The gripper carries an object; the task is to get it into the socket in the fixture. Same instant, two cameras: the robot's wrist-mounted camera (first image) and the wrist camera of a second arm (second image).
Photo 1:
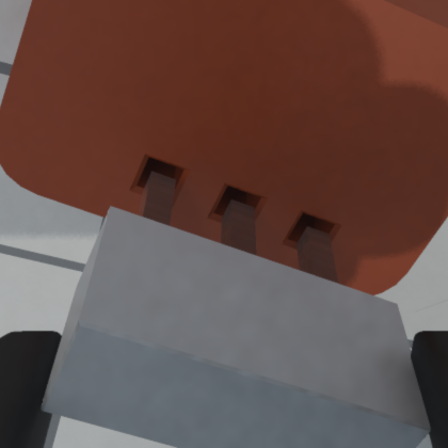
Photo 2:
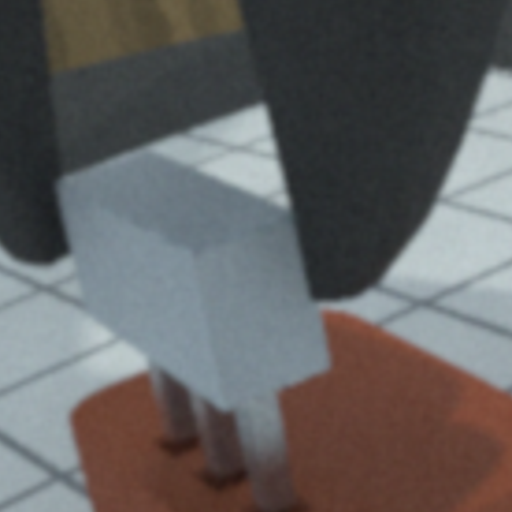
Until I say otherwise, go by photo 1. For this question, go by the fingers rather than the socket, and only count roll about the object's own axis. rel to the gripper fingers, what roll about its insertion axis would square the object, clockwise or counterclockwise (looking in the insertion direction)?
counterclockwise
